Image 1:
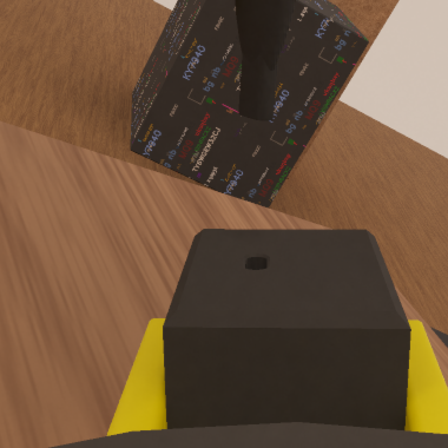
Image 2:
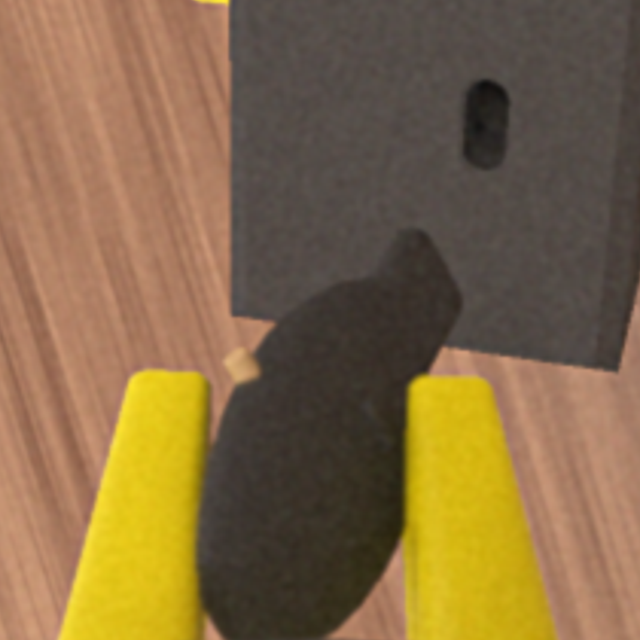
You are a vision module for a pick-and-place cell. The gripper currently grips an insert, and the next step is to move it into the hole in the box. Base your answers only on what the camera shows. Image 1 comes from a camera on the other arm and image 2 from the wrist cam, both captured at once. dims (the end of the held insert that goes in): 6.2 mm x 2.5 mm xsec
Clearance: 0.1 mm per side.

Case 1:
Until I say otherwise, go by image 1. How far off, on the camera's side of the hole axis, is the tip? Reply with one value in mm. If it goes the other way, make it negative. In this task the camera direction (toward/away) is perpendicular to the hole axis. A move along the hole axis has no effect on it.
0.0
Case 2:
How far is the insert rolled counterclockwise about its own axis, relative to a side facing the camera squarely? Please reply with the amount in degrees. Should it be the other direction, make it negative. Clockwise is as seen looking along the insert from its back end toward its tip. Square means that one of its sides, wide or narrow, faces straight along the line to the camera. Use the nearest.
29.7
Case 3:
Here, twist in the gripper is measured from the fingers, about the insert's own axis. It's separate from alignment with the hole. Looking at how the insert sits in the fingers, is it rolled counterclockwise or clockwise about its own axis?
Counterclockwise
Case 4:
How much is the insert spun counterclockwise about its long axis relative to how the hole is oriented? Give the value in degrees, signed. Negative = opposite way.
30.6
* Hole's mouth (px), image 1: [256, 261]
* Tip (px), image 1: [255, 117]
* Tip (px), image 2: [428, 271]
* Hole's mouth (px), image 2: [485, 127]
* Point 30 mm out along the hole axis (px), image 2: [384, 379]
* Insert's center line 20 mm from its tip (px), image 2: [317, 468]
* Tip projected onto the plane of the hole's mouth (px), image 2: [485, 127]
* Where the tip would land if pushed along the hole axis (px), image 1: [255, 261]
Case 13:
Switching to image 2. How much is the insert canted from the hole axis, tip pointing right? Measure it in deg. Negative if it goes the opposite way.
4.2
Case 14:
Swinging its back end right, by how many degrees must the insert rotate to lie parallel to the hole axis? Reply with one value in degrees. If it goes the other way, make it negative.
4.2
